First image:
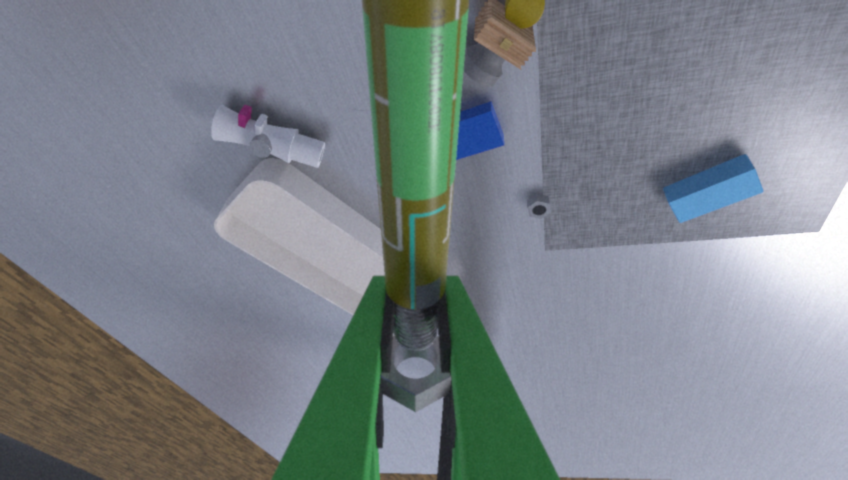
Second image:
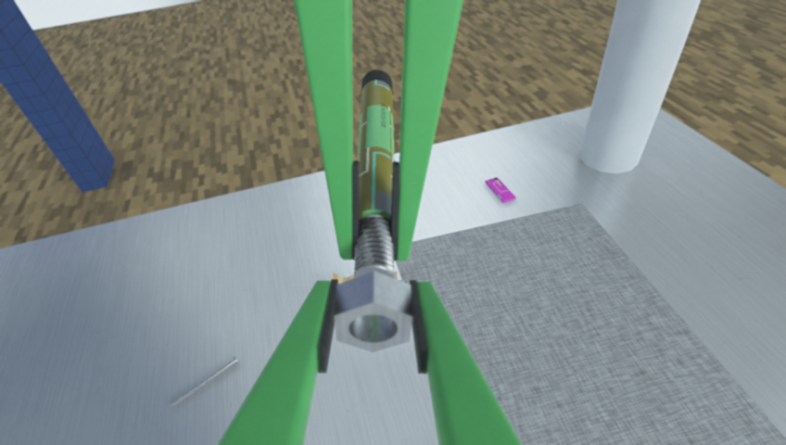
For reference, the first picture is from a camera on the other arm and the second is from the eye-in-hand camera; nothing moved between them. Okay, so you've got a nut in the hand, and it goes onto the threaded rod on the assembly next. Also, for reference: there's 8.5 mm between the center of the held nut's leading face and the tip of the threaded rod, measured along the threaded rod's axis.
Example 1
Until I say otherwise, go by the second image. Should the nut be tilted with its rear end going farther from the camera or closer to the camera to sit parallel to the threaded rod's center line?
farther
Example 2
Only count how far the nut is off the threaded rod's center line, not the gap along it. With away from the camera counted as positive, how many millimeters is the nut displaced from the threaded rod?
-3.1 mm
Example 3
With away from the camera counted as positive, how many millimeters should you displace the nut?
3.1 mm
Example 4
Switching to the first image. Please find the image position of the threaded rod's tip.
(415, 332)
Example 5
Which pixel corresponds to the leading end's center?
(415, 357)
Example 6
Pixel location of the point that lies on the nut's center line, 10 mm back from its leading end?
(415, 375)
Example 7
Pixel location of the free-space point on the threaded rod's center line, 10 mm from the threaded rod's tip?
(415, 350)
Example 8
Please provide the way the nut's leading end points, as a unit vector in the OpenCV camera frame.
[0.00, -0.69, -0.73]
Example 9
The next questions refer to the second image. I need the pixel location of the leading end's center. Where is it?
(373, 297)
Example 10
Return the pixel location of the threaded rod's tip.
(374, 278)
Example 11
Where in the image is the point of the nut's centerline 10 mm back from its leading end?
(373, 328)
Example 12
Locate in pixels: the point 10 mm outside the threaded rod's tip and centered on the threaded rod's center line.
(373, 308)
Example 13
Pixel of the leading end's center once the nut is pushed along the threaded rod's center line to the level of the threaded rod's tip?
(374, 272)
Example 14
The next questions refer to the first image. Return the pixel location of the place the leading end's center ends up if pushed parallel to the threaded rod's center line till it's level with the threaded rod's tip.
(415, 342)
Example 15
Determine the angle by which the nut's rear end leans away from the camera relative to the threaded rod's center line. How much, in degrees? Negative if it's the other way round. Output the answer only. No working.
-3
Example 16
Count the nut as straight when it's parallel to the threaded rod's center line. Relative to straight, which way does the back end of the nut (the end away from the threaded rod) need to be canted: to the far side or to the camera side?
Far side
